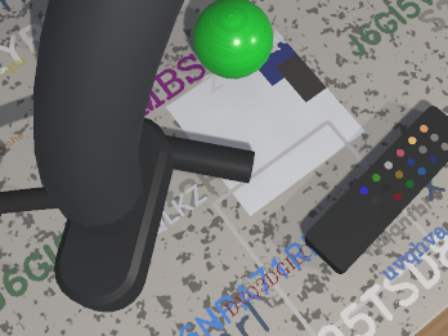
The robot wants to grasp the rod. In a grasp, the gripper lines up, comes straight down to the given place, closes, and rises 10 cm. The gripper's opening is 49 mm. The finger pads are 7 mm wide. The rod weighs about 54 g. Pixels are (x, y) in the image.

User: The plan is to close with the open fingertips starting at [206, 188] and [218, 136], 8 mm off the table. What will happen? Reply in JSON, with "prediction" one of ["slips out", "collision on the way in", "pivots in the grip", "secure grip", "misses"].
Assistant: {"prediction": "secure grip"}
